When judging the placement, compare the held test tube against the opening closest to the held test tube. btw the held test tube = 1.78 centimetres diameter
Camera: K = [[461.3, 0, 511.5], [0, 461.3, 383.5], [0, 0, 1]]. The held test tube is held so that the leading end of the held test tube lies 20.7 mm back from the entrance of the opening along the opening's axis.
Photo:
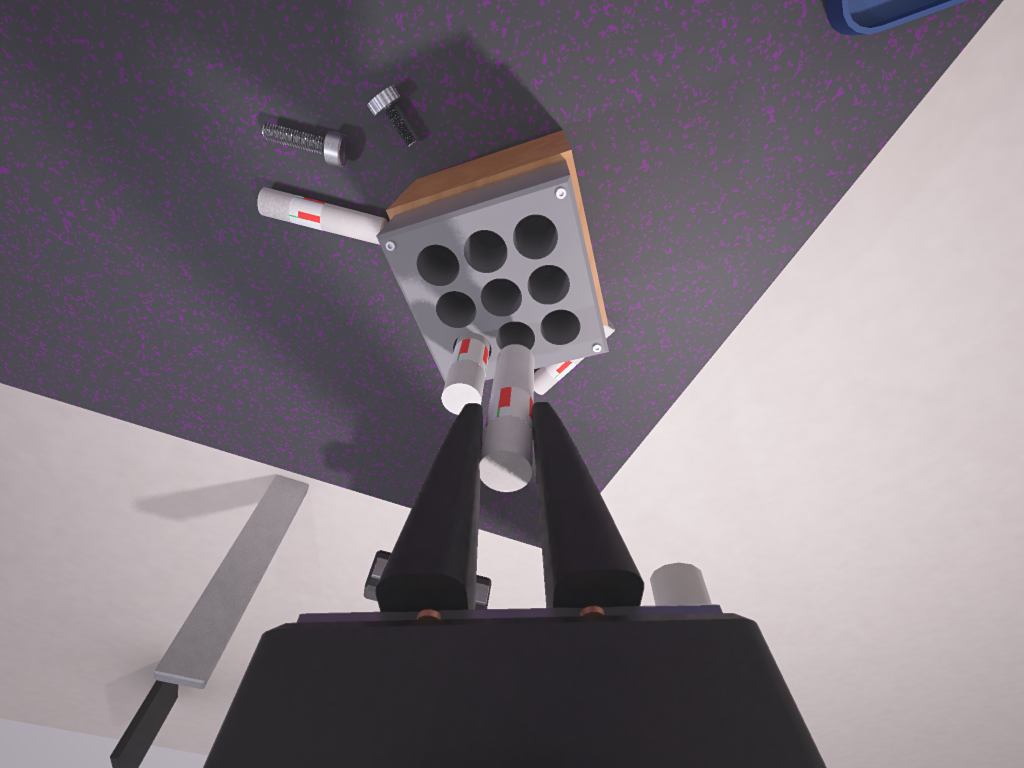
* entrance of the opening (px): [515, 338]
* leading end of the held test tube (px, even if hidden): [515, 360]
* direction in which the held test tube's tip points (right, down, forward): [0.05, -0.51, 0.86]
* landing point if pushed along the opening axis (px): [517, 338]
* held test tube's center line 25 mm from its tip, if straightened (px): [513, 390]

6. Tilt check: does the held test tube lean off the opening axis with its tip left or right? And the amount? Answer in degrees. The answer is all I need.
right, 0.9°

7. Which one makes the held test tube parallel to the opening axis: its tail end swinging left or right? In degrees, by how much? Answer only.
right, 0.9°

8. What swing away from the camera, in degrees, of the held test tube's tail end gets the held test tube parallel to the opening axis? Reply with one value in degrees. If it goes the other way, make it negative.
4.5

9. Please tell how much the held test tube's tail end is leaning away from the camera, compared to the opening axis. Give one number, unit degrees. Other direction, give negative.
-4.5

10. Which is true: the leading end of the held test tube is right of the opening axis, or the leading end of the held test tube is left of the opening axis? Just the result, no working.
right

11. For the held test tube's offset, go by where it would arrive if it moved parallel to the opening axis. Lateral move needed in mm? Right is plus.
-0.9 mm
